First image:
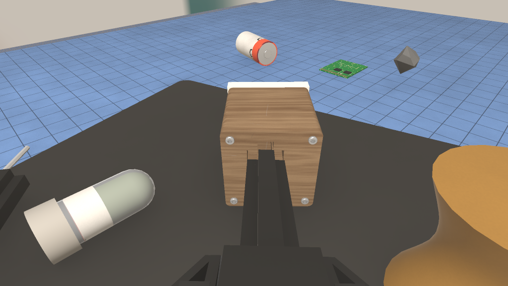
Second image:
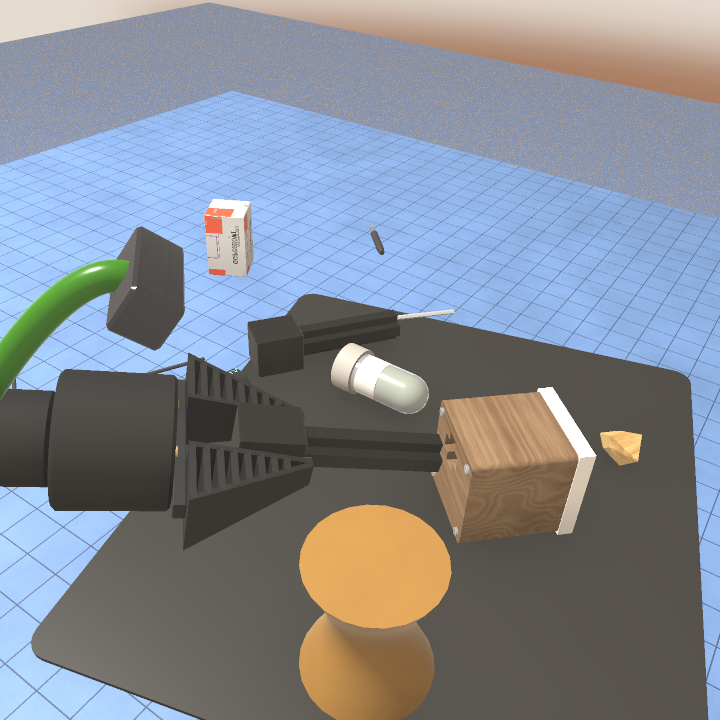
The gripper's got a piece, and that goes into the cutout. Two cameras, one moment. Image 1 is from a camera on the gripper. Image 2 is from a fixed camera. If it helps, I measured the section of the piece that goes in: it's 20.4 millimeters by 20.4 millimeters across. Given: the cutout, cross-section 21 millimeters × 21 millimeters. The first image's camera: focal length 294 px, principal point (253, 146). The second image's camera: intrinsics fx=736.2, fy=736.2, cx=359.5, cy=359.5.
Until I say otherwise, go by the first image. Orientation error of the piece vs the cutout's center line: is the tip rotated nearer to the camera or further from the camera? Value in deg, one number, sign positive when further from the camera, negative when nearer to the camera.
11
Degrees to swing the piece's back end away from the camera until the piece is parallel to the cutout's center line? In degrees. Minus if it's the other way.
11
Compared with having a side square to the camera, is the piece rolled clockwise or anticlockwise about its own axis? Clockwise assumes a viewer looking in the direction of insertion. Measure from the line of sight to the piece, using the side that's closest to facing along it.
Clockwise
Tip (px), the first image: (265, 166)
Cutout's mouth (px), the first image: (265, 156)
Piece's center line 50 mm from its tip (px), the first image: (268, 226)
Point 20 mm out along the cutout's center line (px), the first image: (266, 180)
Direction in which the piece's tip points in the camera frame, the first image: [0.02, -0.41, 0.91]
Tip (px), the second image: (435, 453)
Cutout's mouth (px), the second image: (450, 451)
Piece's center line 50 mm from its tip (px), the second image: (347, 448)
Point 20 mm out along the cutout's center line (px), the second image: (415, 455)
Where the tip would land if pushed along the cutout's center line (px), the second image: (450, 451)
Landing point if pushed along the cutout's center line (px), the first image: (265, 156)
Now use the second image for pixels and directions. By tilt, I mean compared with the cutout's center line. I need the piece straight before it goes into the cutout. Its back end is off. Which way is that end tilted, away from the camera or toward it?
Toward the camera.
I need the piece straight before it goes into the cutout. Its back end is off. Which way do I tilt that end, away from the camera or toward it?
Away from the camera.
